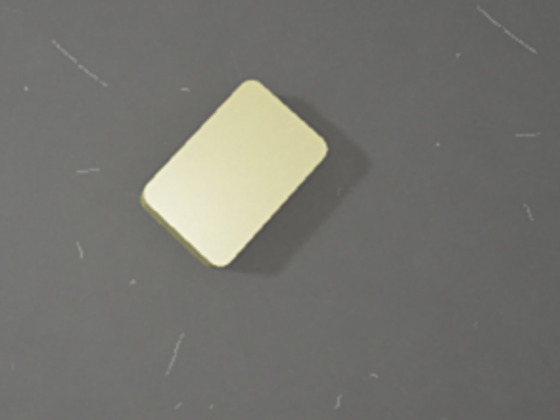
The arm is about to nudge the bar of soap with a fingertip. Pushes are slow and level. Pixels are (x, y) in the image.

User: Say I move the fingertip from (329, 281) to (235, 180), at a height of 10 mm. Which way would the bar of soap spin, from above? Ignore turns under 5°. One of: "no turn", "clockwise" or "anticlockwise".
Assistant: no turn
